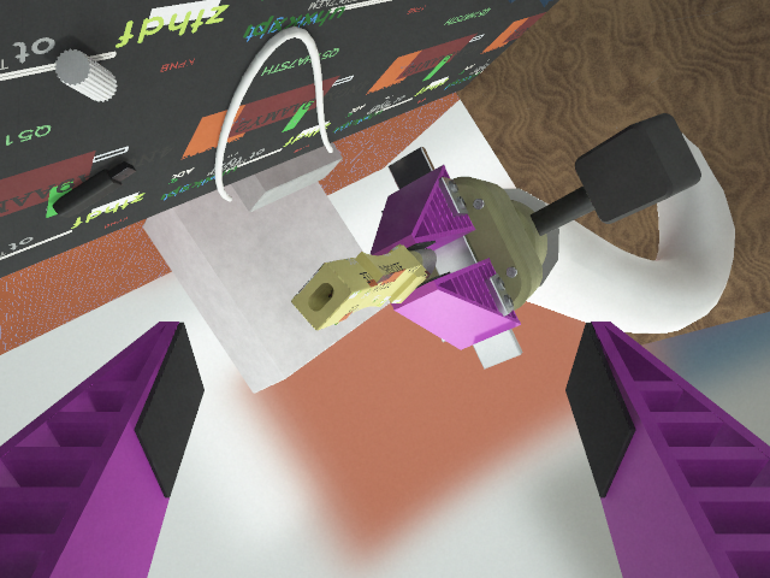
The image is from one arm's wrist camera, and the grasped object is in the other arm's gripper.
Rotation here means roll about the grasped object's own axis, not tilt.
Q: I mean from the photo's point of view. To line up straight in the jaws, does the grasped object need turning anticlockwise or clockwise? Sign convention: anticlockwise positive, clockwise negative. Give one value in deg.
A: -18
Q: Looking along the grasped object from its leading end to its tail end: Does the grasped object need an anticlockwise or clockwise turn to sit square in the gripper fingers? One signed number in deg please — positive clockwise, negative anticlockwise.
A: 18
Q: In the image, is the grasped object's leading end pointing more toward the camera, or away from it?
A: toward
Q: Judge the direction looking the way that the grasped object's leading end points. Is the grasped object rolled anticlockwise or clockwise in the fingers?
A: clockwise
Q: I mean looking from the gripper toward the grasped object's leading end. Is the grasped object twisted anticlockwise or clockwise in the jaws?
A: clockwise
